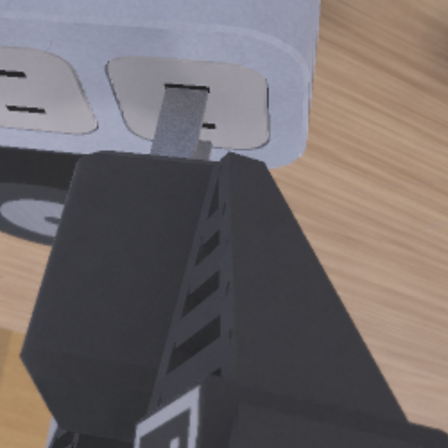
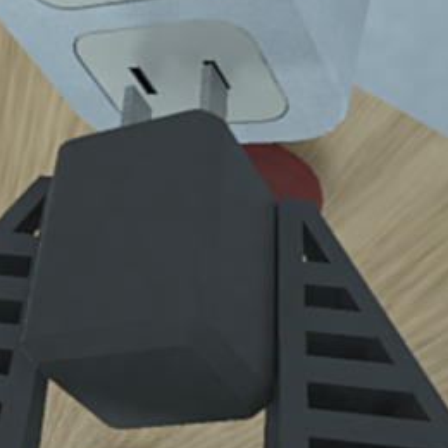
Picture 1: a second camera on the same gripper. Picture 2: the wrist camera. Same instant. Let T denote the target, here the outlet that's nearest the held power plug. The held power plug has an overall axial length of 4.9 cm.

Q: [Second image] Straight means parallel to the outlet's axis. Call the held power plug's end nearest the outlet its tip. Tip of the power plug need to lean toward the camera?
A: Yes
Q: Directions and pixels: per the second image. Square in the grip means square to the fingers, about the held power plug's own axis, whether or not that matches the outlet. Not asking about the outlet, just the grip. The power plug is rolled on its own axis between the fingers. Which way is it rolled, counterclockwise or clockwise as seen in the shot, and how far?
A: Counterclockwise, 27.7°
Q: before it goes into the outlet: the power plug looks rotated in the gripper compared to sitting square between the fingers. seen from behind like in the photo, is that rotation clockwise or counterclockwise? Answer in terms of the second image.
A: counterclockwise
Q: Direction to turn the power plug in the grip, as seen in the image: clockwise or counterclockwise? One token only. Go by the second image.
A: clockwise
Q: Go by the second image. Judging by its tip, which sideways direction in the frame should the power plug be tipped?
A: Right
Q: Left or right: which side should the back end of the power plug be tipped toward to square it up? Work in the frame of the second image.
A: Left
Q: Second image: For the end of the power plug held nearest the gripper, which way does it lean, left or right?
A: right
